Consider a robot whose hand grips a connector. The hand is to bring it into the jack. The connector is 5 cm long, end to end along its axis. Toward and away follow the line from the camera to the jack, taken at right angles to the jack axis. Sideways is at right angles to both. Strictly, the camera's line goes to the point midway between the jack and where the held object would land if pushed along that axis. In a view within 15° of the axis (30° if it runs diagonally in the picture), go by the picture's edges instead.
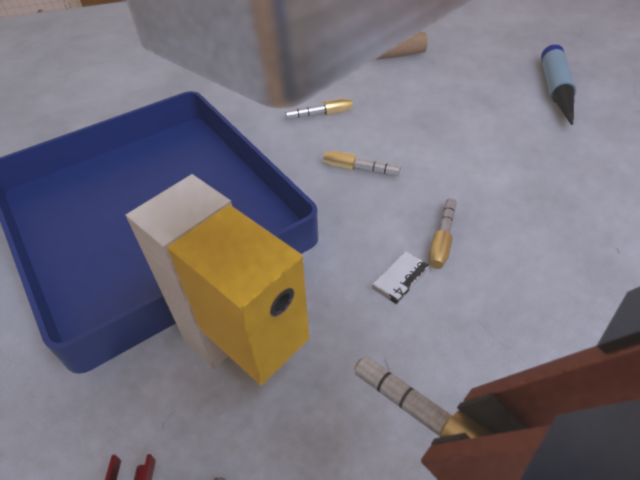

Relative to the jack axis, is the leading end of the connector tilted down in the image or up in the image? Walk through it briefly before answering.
Leading end at (359, 364)
30 mm back along its center line: (448, 428)
If it were straight, that would be at (447, 432)
The difference has a component of 4.6 px up in the image
At about 3.87 px/mm, that's 4.6 / 3.87 = 1.2 mm
Its rear end leans asin(1.2 / 30) = 2° that way, so its leading end points down in the image
Answer: Down
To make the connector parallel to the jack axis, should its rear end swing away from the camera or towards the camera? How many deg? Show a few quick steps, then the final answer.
If it were straight, the connector would be seen about 75° from end-on
It's seen about 68° from end-on
Its rear end leans 75 - 68 = 7° towards the camera, so its leading end points away from the camera
Answer: Away, 7 degrees
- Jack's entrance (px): (282, 302)
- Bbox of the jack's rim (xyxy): [274, 293, 289, 311]
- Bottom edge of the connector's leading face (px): (355, 370)
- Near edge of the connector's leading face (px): (357, 362)
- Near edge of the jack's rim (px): (278, 299)
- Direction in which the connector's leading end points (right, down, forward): [-0.73, -0.41, 0.55]
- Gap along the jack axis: 32.2 mm
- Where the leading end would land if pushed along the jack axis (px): (282, 303)
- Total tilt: 7 degrees
